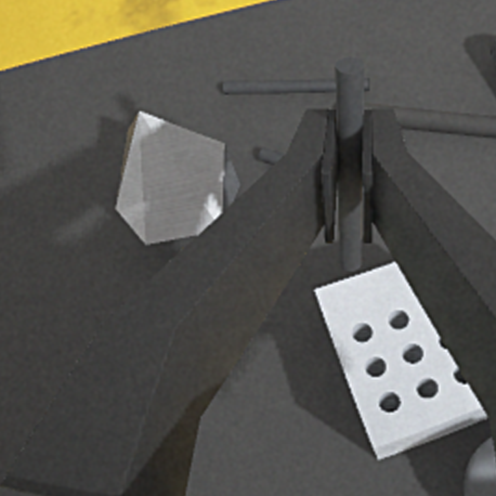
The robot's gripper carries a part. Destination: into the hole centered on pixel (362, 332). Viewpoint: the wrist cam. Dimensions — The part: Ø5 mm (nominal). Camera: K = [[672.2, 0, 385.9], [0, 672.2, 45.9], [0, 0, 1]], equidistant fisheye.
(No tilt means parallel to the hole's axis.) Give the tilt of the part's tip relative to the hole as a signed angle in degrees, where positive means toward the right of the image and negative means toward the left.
-7°
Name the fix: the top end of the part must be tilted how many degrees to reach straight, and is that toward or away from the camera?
14 degrees toward the camera
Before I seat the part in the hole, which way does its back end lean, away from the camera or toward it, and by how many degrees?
Away from the camera, by 14 degrees.
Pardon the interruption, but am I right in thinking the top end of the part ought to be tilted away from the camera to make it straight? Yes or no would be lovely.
No
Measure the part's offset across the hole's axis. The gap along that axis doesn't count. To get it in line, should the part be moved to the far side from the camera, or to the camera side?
To the camera side, 8.3 mm.
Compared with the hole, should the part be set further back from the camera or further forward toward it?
Further forward
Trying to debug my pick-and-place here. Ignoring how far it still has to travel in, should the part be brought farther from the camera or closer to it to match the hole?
Closer
